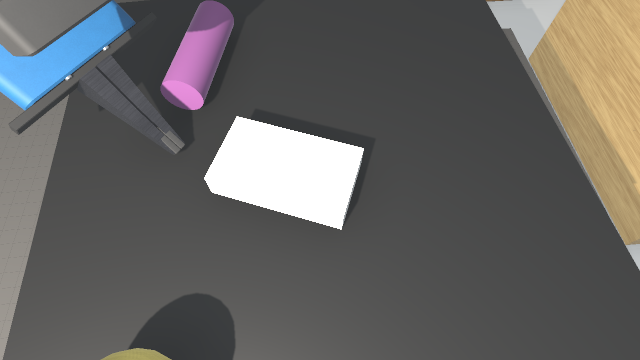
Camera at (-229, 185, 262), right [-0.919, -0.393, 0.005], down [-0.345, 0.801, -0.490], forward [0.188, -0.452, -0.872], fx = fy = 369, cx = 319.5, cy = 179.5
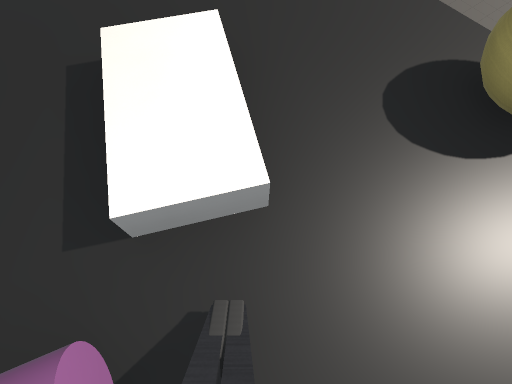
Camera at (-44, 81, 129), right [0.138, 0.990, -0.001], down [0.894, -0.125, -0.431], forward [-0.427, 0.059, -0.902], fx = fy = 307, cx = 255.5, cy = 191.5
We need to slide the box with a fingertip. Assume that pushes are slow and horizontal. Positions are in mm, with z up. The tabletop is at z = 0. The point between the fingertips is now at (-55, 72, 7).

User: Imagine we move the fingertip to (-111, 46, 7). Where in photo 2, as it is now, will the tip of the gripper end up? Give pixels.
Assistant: (158, 185)

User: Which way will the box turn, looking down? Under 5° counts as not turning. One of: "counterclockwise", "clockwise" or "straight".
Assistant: clockwise

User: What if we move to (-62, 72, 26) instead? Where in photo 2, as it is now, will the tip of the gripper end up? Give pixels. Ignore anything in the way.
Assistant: (222, 280)
